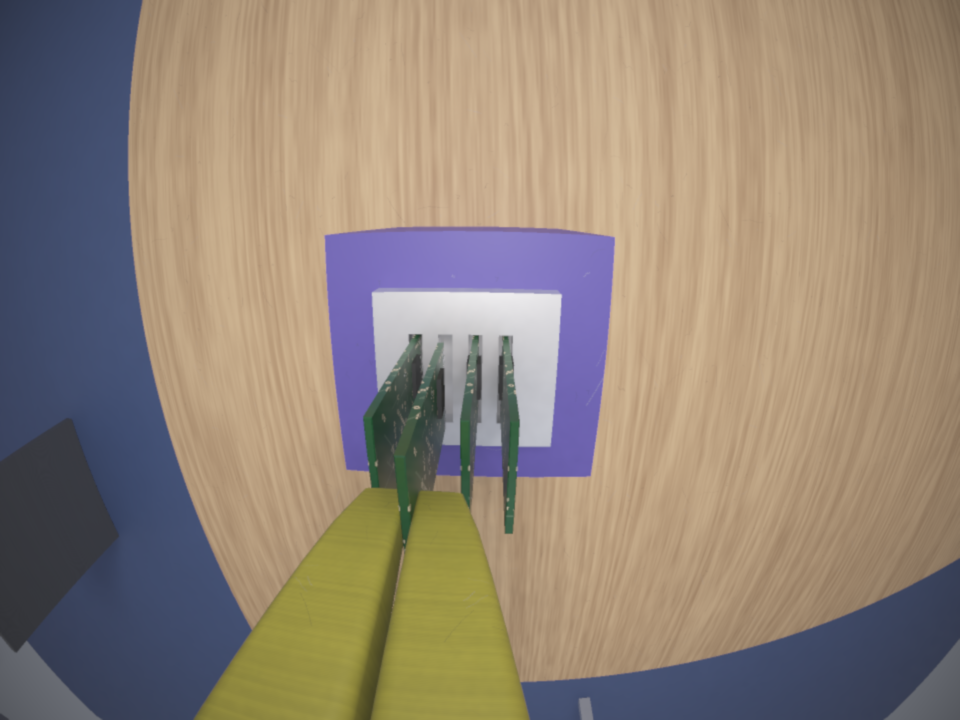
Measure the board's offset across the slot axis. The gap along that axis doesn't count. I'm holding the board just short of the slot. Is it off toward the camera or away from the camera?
It's off toward the camera.
